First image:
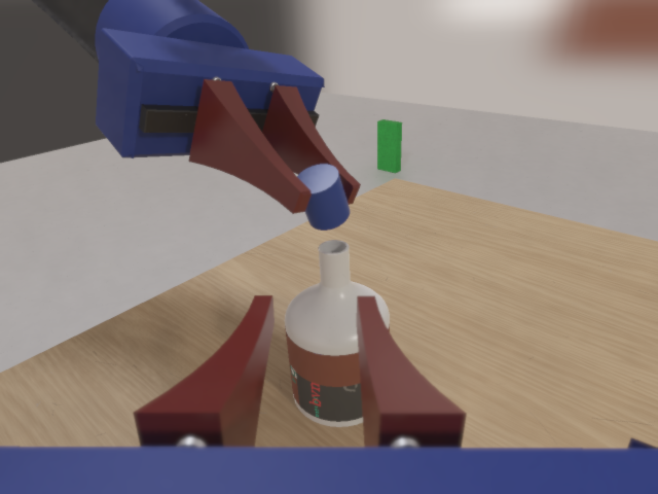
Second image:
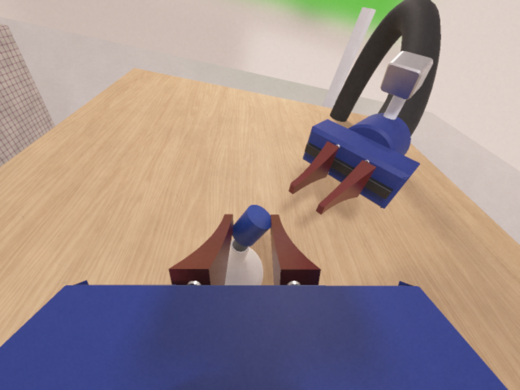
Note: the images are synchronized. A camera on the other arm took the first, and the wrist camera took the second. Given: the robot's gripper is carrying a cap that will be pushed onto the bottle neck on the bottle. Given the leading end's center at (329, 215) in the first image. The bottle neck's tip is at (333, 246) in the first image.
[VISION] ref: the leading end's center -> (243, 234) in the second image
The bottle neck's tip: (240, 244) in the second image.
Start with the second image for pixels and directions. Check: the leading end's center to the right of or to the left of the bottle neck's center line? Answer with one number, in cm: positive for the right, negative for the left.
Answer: 0.04
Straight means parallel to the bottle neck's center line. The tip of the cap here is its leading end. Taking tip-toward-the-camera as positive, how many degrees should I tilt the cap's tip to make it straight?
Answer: -6 degrees
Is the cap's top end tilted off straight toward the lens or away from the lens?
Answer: Away from the lens, 6 degrees.
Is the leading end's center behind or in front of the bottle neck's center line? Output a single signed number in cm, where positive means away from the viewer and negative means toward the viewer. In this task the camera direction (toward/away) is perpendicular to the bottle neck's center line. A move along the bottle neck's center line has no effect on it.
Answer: -0.17
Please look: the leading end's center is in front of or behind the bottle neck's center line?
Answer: In front
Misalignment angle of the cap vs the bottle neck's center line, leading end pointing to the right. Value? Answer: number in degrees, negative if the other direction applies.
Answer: -20
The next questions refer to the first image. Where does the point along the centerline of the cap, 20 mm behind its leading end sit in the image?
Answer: (317, 181)
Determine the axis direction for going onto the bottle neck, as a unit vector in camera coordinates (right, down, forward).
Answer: [0.04, 0.87, 0.49]
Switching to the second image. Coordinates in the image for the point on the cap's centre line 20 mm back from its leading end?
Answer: (258, 218)
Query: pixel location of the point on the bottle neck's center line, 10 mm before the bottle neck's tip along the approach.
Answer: (242, 237)
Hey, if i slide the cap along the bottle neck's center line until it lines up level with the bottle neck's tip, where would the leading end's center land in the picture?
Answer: (240, 246)
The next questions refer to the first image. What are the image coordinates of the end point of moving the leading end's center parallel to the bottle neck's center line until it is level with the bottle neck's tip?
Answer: (330, 245)
